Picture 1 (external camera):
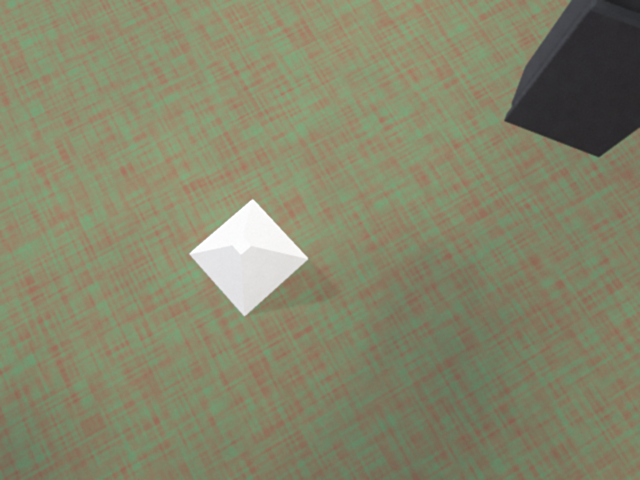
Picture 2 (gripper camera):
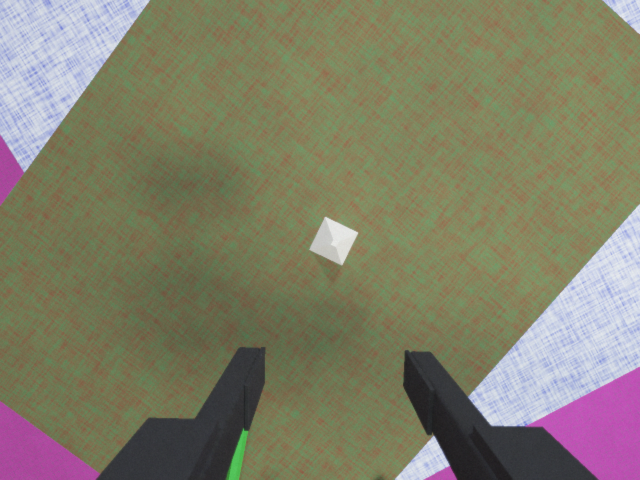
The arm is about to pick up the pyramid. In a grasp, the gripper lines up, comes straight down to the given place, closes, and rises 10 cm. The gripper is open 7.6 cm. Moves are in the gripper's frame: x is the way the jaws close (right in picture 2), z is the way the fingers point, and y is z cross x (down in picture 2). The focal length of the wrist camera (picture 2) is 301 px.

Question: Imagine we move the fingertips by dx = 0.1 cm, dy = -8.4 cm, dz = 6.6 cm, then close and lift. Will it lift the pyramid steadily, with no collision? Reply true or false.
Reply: false

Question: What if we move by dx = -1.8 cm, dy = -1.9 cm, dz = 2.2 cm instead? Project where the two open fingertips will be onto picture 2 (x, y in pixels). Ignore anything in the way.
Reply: (242, 317) and (365, 320)

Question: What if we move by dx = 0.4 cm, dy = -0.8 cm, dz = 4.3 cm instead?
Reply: (282, 323) and (392, 326)

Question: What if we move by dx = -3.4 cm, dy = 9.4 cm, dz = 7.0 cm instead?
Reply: (238, 434) and (332, 436)

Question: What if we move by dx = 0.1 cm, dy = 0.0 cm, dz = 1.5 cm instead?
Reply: (272, 352) and (399, 355)

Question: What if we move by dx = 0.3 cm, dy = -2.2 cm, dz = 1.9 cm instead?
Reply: (276, 313) and (401, 316)

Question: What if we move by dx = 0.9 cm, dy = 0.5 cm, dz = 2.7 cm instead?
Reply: (287, 351) and (406, 354)
